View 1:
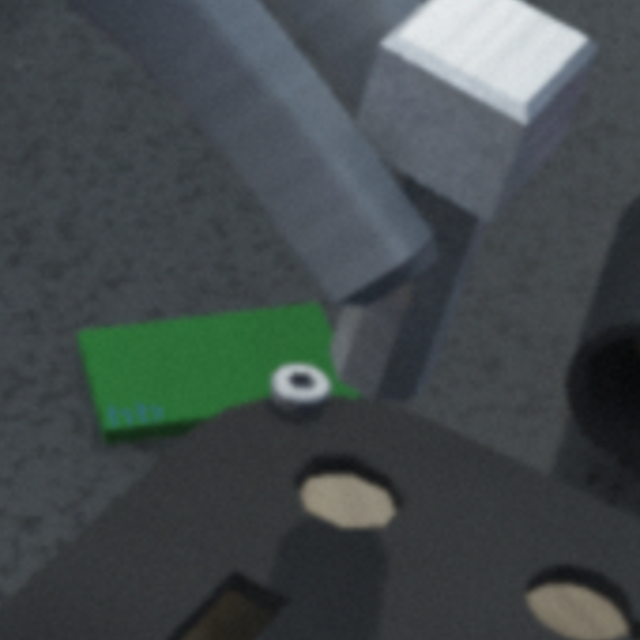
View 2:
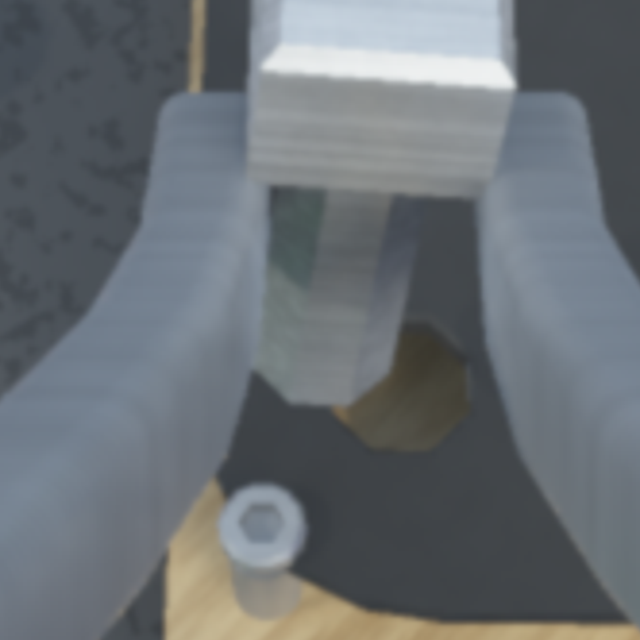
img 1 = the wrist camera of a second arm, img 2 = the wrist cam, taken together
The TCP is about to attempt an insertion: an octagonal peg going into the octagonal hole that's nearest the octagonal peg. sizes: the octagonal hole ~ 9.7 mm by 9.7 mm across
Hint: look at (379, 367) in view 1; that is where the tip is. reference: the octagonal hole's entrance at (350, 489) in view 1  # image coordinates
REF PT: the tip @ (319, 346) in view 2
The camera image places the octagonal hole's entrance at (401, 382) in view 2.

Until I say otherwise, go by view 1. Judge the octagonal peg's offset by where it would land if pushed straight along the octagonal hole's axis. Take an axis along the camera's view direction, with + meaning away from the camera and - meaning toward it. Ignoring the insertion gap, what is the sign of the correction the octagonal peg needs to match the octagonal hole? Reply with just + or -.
-
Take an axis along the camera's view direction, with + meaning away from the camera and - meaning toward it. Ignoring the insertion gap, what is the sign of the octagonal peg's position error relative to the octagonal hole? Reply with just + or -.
+
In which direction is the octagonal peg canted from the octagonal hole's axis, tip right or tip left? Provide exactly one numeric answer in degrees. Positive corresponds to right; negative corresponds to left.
-4.7
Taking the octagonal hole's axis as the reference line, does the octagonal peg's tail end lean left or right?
right
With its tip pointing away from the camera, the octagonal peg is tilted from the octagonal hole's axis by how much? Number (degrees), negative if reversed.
8.6
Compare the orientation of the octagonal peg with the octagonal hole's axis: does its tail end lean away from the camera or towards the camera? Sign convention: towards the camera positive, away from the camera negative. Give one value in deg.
8.6
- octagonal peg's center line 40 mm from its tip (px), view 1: (491, 45)
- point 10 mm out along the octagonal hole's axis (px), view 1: (368, 407)
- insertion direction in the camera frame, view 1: [-0.15, 0.84, 0.51]
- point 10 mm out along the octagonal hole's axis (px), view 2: (402, 323)
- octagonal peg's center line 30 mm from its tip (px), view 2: (369, 82)
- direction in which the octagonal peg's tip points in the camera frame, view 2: [-0.10, 0.65, 0.75]
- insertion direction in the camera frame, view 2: [0.01, 0.55, 0.83]
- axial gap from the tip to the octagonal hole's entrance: 10 mm
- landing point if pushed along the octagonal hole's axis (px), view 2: (321, 407)
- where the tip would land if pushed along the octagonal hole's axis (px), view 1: (360, 452)
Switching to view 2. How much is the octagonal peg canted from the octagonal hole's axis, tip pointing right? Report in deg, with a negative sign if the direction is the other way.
-6.6
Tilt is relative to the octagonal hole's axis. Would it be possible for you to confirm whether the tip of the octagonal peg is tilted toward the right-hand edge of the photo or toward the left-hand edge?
It is tilted toward the left-hand edge.
